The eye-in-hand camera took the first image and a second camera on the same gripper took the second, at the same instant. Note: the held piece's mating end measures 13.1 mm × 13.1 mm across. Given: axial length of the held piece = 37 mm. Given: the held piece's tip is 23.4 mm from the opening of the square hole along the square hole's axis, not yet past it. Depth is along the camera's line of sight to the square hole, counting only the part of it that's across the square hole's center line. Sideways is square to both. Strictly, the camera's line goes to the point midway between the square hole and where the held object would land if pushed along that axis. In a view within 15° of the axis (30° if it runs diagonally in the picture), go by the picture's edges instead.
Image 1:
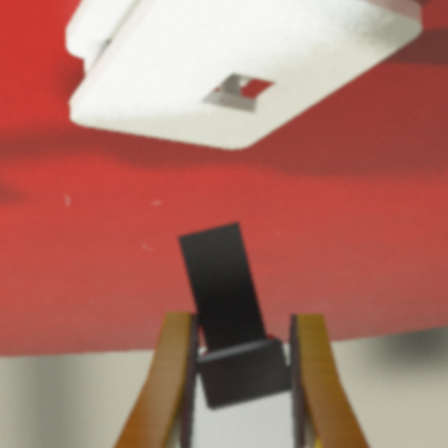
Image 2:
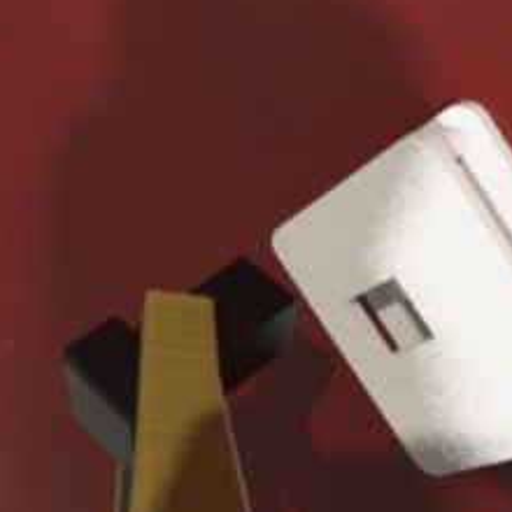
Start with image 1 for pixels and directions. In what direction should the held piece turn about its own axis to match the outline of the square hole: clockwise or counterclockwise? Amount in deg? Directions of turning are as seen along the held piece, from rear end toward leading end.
32 degrees clockwise
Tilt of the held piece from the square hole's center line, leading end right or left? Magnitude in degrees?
11 degrees left
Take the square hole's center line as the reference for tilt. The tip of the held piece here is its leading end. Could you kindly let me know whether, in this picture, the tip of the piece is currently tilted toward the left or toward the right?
The tip is tilted toward the left.
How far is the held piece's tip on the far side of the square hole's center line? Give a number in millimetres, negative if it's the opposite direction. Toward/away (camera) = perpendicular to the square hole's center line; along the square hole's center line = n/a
13.8
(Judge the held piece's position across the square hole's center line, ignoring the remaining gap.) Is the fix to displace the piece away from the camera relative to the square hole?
No
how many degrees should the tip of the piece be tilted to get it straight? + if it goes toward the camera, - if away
-6°
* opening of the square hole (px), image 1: x=244, y=94
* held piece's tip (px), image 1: x=209, y=232
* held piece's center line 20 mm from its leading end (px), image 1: x=231, y=322
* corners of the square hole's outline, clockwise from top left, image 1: x=197, y=102, x=232, y=71, x=294, y=86, x=255, y=113
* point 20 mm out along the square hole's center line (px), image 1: x=251, y=195
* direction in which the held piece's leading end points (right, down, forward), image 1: [-0.24, -0.97, -0.06]
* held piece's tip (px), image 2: x=266, y=302
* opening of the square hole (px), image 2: x=388, y=319
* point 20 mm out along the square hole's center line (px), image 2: x=328, y=371
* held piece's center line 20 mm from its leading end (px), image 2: x=179, y=365
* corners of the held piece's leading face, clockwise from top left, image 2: x=242, y=254, x=298, y=299, x=290, y=347, x=238, y=304
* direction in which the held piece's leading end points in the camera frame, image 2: [0.76, -0.55, 0.35]
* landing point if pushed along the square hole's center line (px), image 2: x=342, y=246
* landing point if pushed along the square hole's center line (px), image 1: x=202, y=125
